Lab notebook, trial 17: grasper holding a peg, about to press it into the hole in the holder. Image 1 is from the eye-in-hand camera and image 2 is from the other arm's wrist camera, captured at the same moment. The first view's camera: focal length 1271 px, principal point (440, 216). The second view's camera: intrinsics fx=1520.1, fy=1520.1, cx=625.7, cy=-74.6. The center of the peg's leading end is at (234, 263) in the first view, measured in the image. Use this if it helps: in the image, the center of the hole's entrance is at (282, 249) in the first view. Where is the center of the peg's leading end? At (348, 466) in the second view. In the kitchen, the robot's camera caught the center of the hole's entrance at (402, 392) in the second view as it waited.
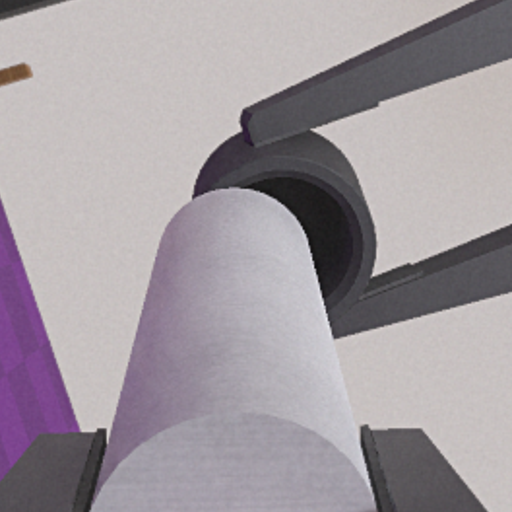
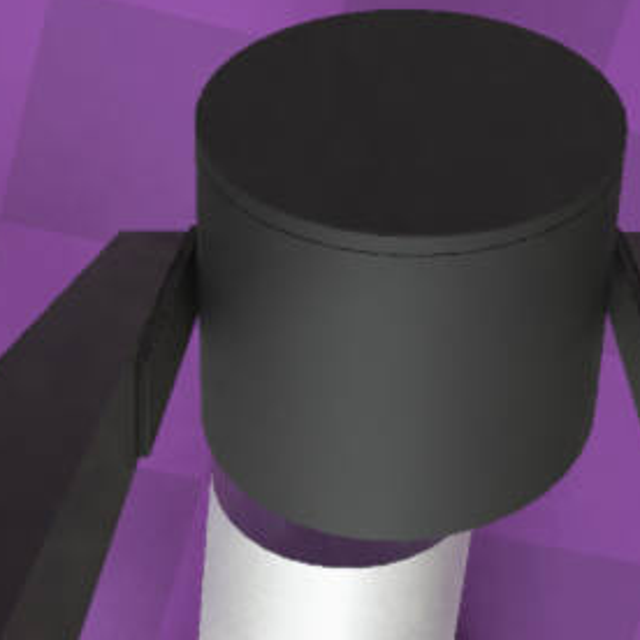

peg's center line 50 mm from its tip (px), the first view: (234, 339)
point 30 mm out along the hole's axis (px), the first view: (287, 296)
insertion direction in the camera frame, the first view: [-0.15, -0.27, 0.95]
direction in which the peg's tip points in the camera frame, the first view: [-0.16, -0.20, 0.97]
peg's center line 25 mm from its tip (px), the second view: (328, 633)
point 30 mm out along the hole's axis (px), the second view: (391, 607)
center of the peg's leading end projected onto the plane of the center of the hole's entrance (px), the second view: (352, 335)
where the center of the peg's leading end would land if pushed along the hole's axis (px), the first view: (234, 236)
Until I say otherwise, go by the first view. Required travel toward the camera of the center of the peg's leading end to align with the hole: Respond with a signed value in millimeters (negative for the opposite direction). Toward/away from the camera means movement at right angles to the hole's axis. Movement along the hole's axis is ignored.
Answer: -3
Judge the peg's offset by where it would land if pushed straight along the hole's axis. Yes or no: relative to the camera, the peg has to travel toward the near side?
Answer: No
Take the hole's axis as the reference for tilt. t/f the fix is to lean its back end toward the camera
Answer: false
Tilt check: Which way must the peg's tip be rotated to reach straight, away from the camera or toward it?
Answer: The tip must be rotated 4° toward the camera.
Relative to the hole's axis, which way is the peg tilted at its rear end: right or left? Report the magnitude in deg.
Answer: 0 deg
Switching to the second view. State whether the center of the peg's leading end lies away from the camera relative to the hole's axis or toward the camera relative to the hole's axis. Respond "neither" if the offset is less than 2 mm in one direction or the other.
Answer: away
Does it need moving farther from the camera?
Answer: No.
